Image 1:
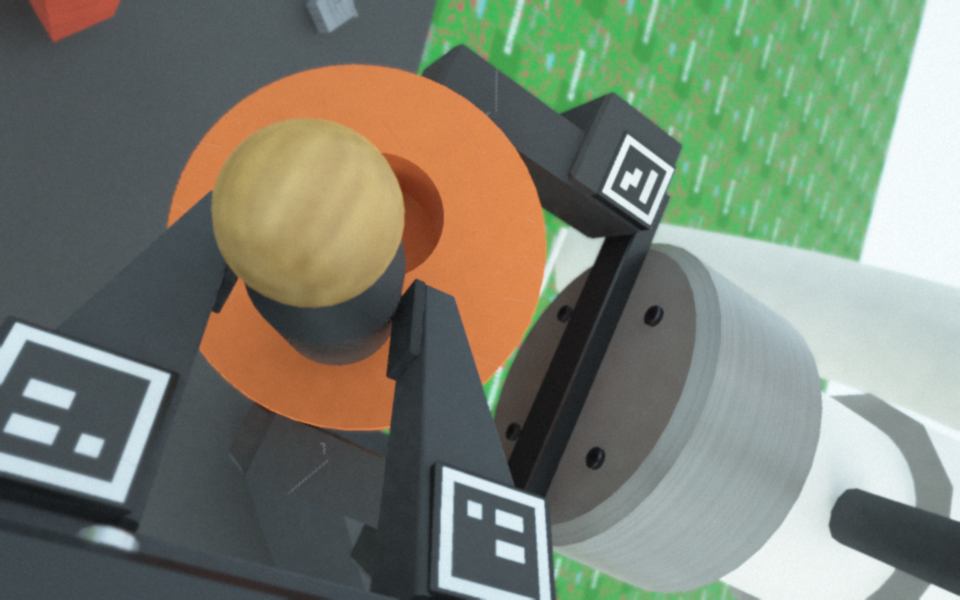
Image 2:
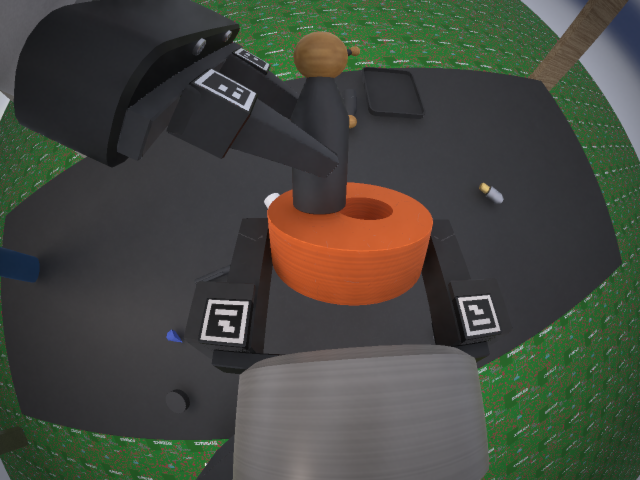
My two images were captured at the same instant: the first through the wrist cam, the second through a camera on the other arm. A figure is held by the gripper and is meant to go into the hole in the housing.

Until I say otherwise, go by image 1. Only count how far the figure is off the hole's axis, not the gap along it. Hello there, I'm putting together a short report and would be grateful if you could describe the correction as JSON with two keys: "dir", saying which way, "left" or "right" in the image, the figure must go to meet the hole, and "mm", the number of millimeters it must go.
{"dir": "right", "mm": 7.0}
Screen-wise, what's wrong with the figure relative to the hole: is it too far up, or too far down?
It's too far down on the screen.
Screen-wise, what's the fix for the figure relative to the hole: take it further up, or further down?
Take it further up on the screen.
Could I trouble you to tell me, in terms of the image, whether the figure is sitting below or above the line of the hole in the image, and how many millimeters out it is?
Below, 17.9 mm
